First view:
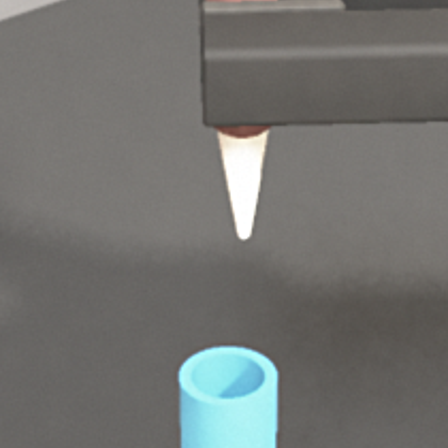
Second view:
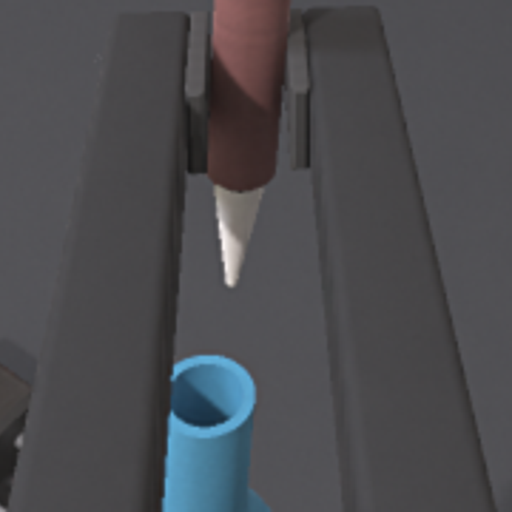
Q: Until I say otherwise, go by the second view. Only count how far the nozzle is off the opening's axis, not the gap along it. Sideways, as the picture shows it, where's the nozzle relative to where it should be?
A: Too far right
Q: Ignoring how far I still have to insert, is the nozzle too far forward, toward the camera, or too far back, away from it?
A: It's too far forward.
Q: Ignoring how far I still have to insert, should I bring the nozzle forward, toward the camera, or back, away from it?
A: I should bring it back.
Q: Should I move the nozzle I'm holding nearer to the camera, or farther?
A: I should move it farther.
